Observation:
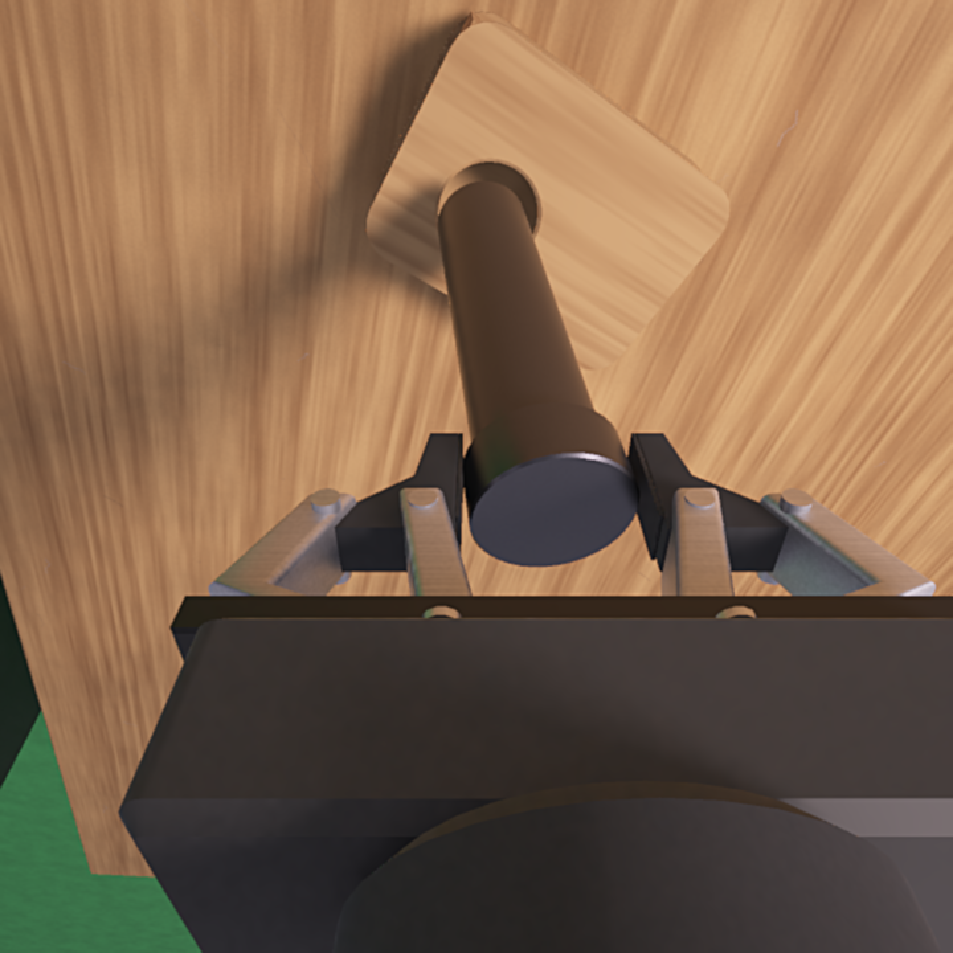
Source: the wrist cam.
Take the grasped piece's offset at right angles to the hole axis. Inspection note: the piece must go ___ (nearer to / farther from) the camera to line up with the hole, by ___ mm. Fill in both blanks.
Farther from, 2.5 mm

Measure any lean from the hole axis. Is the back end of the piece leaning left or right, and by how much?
Right, 4°

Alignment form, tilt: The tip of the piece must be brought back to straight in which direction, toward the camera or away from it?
The tip must be brought back 8° away from the camera.

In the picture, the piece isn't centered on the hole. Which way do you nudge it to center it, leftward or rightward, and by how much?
Rightward, 2.4 mm

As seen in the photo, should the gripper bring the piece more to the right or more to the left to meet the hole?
It should bring it more to the right.

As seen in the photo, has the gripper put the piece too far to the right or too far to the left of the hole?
It has put it too far to the left.
